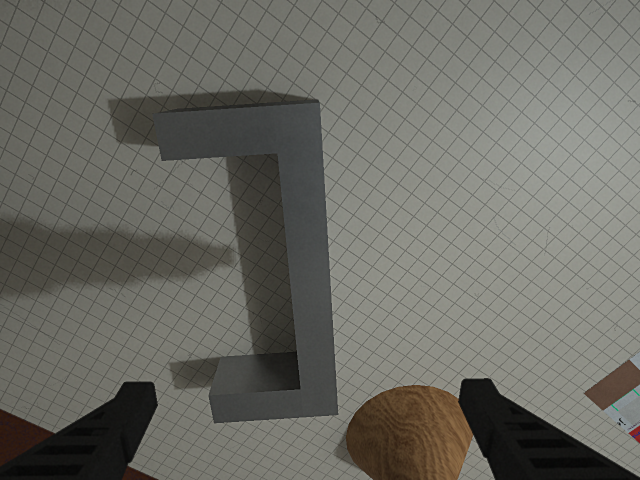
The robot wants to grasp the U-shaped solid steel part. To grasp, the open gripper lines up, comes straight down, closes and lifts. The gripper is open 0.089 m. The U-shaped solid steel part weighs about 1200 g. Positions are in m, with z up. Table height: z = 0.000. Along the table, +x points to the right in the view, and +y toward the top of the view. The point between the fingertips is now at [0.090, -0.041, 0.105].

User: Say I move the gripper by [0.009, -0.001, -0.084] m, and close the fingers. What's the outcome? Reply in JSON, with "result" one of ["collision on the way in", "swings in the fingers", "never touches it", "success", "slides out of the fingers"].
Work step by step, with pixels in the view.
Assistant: Open fingertips: [236, 271] and [419, 270]
Their height above the table: 0.020 m
Way in: clear.
The fingers overlap it by 0.012 m from their tips.
Width at the pads: 0.018 m
Once gripped, the pads press on it head-on.
Weight: about 1200 g
Center of mass: [285, 270], 0.012 m horizontally from the middle of where it's gripped
The pads can hold that.
Answer: {"result": "success"}

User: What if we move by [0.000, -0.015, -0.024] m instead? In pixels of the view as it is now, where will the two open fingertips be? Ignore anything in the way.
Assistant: [185, 378] and [431, 376]

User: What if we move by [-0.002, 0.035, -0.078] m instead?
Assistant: [202, 204] and [404, 204]
